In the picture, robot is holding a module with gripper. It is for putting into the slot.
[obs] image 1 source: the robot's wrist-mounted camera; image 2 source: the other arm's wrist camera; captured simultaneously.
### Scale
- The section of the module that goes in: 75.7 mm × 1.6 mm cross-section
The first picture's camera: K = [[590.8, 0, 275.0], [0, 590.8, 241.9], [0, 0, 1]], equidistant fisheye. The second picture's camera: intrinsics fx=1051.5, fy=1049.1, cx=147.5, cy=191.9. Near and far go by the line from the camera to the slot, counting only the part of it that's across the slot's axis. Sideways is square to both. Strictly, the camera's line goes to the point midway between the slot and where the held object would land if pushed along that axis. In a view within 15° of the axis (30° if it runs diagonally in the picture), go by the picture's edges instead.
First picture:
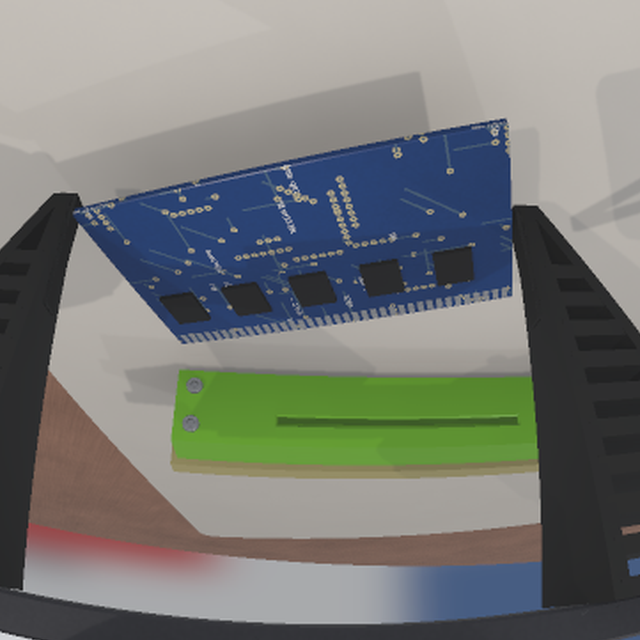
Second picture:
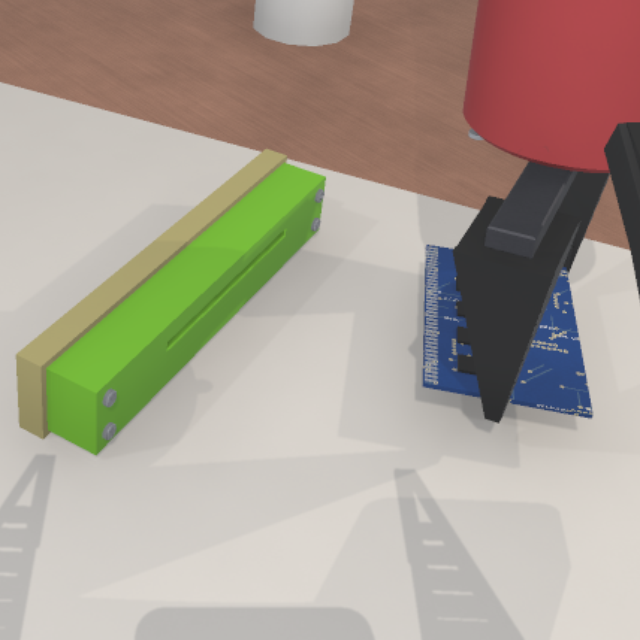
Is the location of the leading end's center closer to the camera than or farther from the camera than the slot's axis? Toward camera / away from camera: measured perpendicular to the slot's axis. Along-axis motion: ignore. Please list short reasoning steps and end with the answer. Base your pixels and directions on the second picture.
The second picture: leading end at (424,309), slot at (231,284)
The first picture: leading end at (339,321), slot at (403,422)
Let g be the gap along the axis, d the offset away from the second picture's camera, and s the offset downward in the second picture
s ≈ -15.7 mm
In the second picture it looks 60.5 mm out along the axis: 0.93 g + 0.37 d + 0.01 s = 60.5
In the first picture it looks -23.4 mm across the axis (right is positive): -1.0 d + 0.09 s = -23.4
Solving: g = 56.5 mm, d = 22.0 mm
So: Farther
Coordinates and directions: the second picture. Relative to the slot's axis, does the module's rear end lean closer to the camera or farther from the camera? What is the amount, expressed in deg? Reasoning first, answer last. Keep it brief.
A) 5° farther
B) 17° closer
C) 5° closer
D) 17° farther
If it were straight, the module would be seen about 78° from end-on
It's seen about 95° from end-on
Its rear end leans 95 - 78 = 17° farther from the camera, so its leading end points closer to the camera
So: D
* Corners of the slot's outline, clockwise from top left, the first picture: (279,416), (516,415), (517,423), (279,424)
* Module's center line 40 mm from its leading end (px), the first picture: (283,198)
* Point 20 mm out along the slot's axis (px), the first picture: (419,395)
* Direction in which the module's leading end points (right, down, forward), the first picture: [0.31, 0.61, 0.72]
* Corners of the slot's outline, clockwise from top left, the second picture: (169,341), (284,230), (284,236), (168,348)
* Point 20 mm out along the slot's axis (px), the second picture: (285,306)
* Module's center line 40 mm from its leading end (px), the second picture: (553,331)
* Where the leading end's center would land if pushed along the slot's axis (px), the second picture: (269,250)
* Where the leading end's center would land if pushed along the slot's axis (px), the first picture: (315,417)
